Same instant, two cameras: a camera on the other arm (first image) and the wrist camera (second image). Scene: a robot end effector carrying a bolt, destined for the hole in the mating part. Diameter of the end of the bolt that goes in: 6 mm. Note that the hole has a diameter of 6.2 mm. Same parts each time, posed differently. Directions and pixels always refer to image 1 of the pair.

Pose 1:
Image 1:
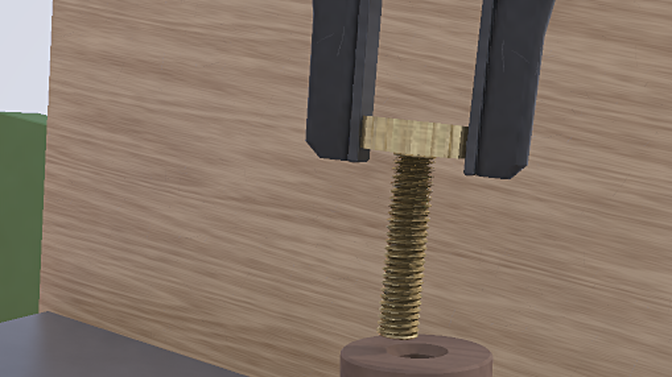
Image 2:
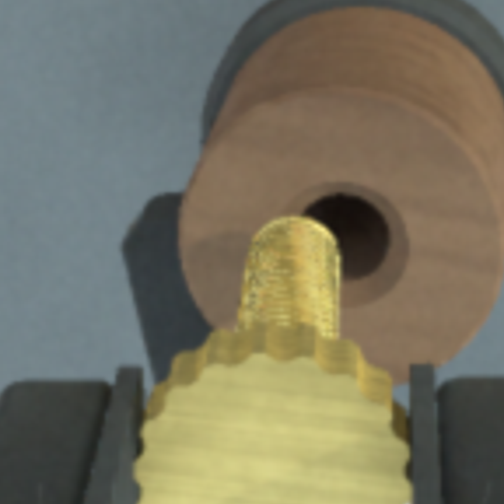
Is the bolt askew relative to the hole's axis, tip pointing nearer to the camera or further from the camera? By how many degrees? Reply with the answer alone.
further, 1°

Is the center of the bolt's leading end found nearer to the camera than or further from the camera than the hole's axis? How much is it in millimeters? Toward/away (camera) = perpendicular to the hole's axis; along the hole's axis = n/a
further, 0.5 mm
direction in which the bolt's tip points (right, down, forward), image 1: [-0.10, 0.96, 0.26]

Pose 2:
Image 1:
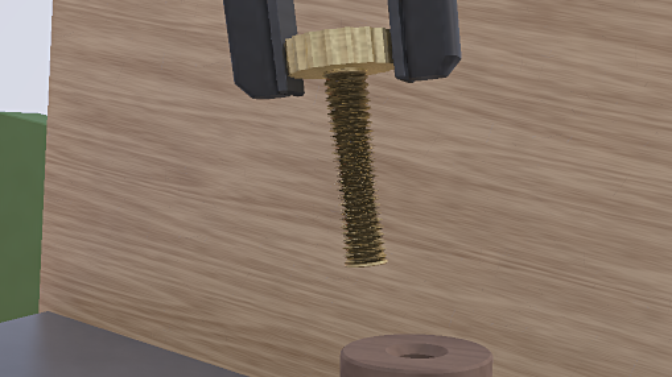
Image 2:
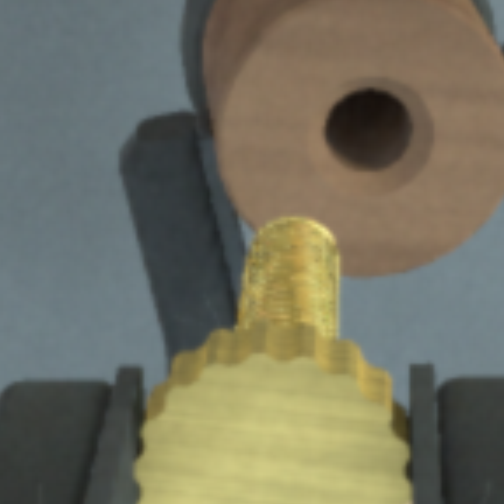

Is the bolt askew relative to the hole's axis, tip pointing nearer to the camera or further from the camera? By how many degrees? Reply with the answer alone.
nearer, 2°

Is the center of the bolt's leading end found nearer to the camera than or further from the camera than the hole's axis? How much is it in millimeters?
nearer, 1.7 mm
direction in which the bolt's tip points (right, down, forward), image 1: [0.09, 0.97, 0.21]
